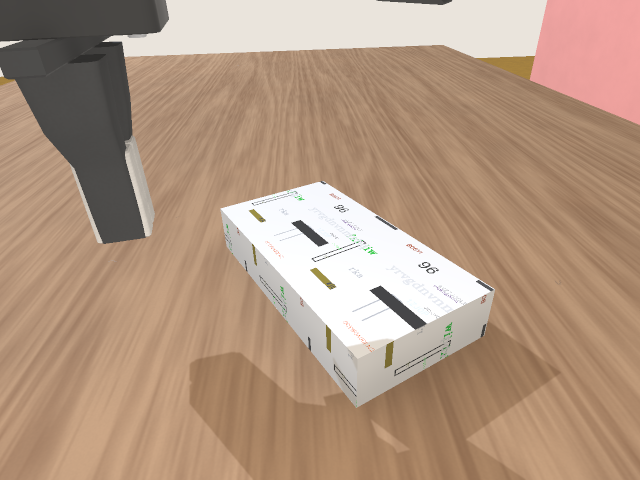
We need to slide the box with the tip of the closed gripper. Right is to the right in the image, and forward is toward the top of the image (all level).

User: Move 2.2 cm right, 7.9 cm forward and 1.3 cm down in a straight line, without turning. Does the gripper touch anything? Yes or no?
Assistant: No
